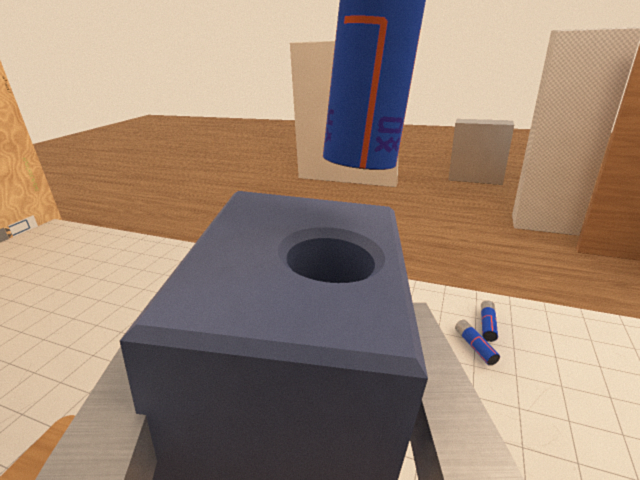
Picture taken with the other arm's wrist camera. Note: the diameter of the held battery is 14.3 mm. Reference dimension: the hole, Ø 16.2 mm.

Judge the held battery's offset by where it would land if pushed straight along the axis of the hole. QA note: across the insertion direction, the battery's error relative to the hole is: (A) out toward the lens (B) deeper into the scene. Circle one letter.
B

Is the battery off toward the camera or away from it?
away

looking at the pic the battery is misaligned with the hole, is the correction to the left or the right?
to the left

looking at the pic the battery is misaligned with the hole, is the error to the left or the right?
to the right

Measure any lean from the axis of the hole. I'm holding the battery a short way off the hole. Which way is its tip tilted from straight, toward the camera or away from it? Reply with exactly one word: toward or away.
toward
